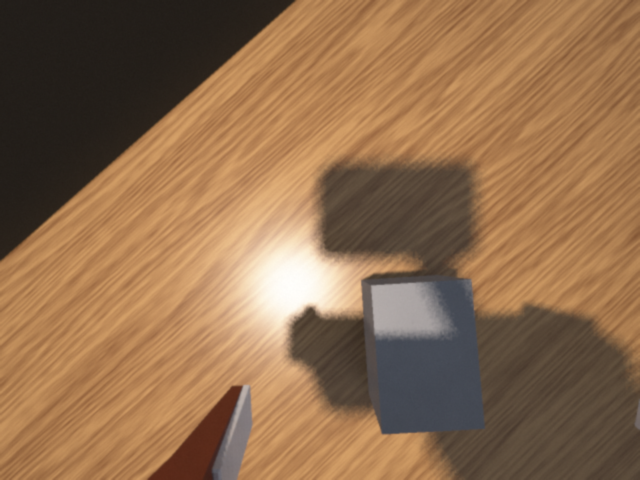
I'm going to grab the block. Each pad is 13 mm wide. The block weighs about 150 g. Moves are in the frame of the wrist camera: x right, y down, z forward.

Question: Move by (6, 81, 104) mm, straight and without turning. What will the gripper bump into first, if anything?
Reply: Nothing

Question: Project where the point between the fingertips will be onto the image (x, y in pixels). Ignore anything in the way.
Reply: (389, 462)

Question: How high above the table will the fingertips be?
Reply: 13 mm
